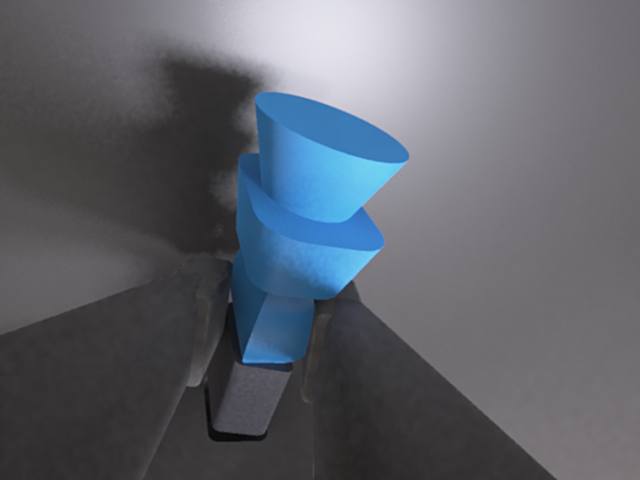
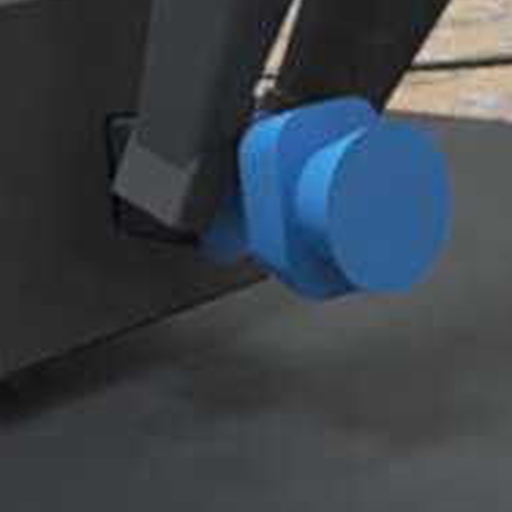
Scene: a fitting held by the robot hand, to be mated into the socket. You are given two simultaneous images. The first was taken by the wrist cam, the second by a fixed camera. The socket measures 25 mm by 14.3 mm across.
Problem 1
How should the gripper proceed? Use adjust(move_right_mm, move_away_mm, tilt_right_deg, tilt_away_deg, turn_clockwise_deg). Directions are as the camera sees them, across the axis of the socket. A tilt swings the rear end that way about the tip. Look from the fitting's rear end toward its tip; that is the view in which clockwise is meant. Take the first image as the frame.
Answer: adjust(0.0, -0.2, -11, 1, 0)
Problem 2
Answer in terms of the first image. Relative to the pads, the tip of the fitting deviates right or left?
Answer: left
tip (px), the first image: [233, 396]
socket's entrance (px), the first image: [233, 402]
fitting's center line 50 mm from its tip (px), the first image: [290, 240]
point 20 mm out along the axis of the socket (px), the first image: [237, 346]
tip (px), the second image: [141, 172]
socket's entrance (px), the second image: [134, 170]
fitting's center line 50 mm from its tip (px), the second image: [297, 194]
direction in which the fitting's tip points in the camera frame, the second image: [-0.67, -0.19, 0.72]
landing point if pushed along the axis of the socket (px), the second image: [134, 171]
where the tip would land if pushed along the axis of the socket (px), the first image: [233, 401]
